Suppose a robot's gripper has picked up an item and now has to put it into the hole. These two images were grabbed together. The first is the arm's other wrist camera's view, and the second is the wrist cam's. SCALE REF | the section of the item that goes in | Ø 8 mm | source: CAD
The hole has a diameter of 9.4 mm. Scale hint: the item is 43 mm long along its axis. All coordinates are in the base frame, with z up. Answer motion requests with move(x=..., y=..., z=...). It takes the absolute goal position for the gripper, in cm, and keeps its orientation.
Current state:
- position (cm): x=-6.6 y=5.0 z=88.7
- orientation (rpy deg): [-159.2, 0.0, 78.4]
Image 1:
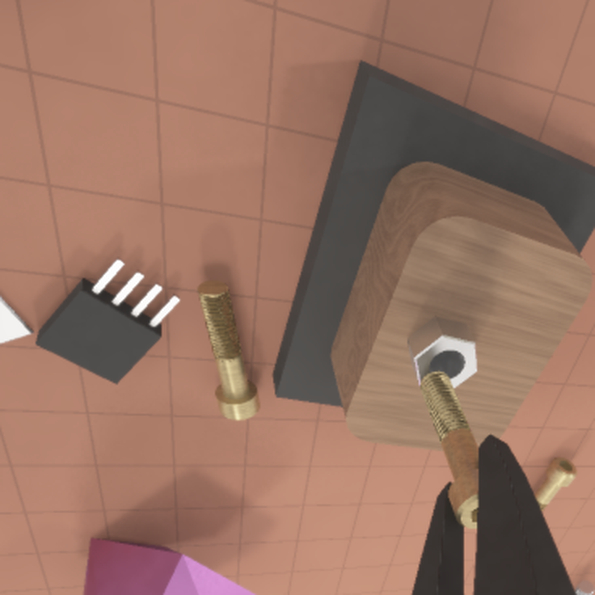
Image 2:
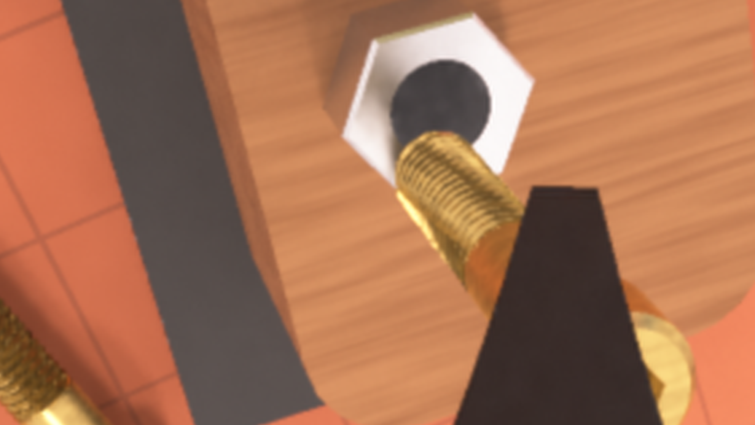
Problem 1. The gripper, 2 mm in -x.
move(x=-6.8, y=5.0, z=88.7)
